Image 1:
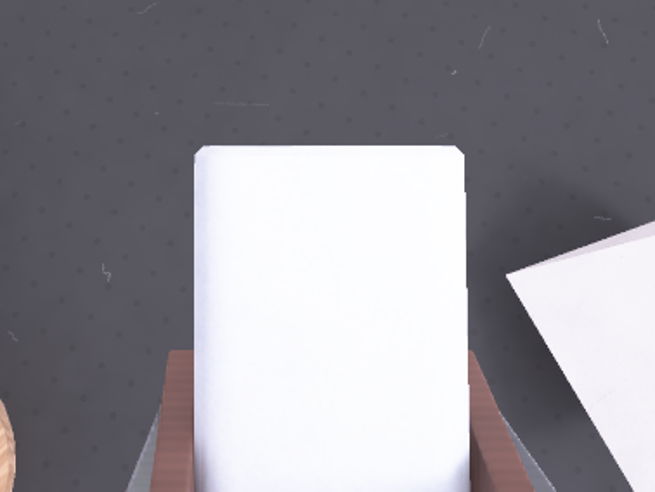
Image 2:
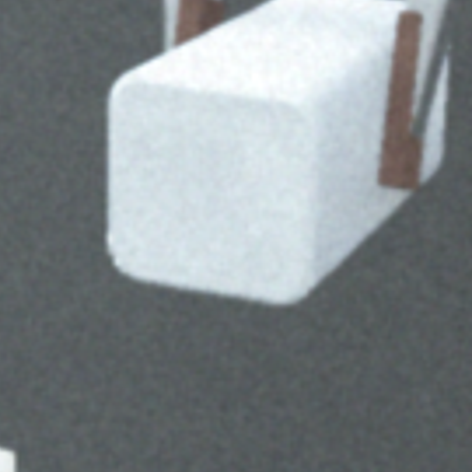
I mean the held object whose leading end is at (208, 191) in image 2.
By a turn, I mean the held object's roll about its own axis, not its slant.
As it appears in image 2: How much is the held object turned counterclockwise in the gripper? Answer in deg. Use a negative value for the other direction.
-2
